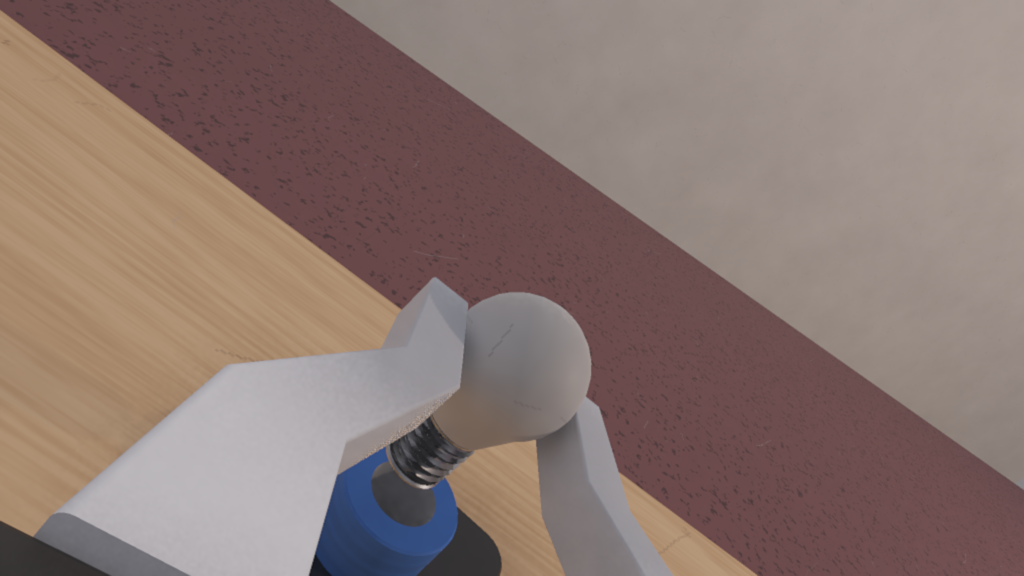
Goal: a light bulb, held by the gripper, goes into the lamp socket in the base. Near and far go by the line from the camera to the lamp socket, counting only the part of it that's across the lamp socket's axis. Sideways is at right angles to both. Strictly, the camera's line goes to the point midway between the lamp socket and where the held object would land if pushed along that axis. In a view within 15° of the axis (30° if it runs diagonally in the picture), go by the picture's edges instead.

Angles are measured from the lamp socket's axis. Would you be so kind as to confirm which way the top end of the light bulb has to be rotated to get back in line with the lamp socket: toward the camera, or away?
Toward
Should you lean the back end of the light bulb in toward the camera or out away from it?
toward
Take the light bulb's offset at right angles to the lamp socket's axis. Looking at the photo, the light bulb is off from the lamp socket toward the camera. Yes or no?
Yes
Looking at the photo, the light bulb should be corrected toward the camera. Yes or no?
No
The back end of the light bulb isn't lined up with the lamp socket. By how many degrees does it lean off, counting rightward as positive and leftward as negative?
+5°
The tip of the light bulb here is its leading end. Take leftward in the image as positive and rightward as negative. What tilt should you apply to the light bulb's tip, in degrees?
-5°
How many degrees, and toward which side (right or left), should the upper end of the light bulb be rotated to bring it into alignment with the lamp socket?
5° to the left
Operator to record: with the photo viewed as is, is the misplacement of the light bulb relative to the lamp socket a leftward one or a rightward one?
Leftward
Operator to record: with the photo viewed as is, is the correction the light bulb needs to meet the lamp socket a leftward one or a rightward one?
Rightward
